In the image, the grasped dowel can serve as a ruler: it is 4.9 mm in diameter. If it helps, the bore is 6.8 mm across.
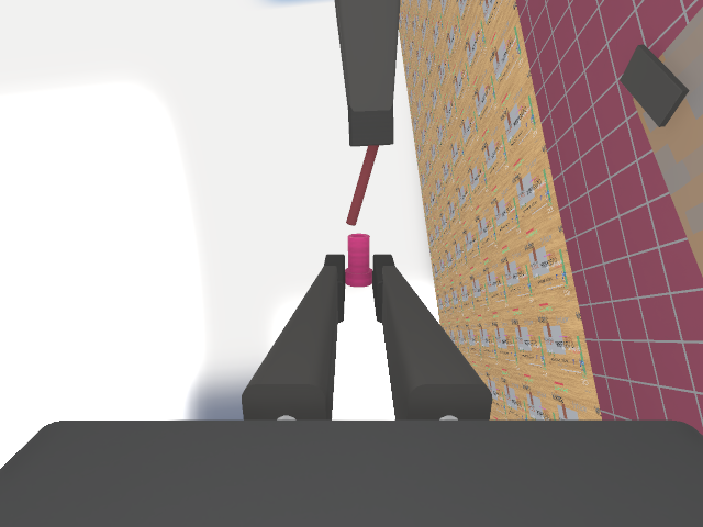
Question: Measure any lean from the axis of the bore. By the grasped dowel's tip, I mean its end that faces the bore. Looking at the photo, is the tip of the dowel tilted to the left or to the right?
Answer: To the left.
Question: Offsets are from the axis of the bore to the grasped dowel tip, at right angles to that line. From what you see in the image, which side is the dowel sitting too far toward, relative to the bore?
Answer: The left
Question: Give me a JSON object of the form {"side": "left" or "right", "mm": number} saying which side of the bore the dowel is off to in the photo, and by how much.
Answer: {"side": "left", "mm": 4}
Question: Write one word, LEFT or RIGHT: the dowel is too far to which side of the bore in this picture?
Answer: LEFT
